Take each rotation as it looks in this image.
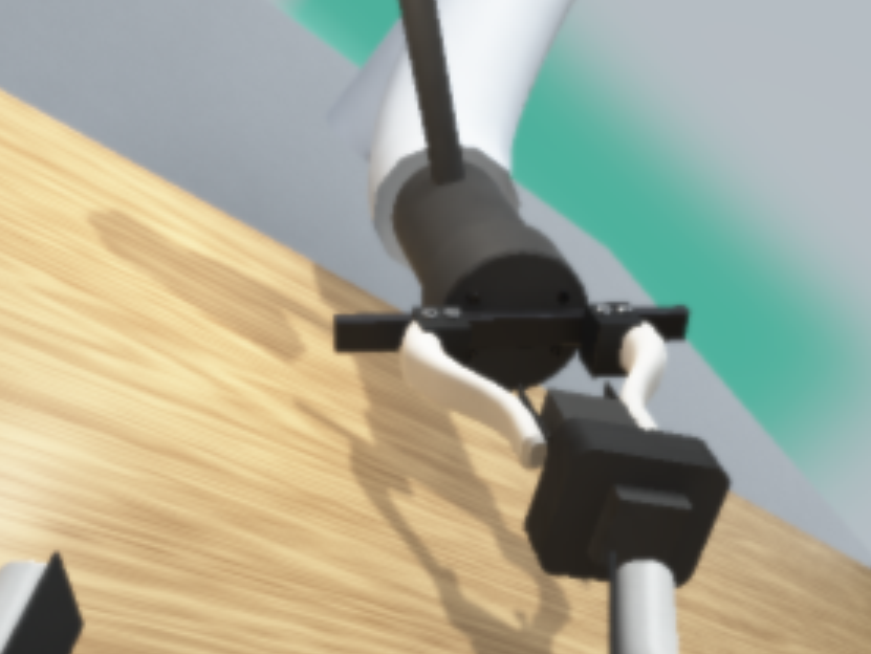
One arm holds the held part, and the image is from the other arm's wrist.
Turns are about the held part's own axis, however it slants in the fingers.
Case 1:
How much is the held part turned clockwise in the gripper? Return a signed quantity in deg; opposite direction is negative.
12
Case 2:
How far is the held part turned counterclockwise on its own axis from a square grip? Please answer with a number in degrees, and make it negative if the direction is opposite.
-12
